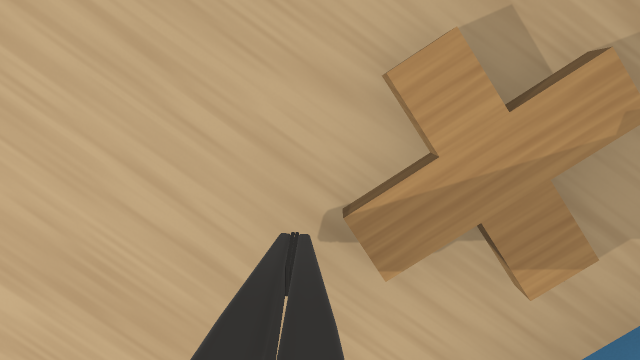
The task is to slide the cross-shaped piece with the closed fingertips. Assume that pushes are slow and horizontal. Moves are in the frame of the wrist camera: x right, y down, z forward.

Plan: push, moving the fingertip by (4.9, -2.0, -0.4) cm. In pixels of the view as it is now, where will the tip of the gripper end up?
(448, 183)

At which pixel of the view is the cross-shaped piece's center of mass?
(487, 165)

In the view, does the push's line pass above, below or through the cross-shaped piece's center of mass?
Through it

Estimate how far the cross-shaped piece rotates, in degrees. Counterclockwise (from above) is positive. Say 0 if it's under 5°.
0
